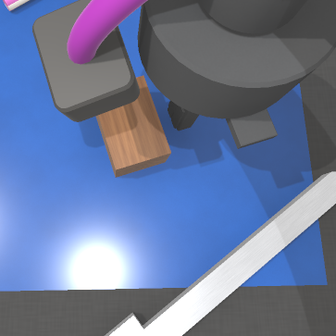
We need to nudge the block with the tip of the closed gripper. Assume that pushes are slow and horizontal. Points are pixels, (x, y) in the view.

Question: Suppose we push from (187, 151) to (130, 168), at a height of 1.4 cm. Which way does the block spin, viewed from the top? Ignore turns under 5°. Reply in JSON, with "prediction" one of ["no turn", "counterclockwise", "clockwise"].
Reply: {"prediction": "clockwise"}

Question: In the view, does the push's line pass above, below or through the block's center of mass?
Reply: Below it

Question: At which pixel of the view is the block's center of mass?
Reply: (129, 127)

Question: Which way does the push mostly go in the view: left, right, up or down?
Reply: left
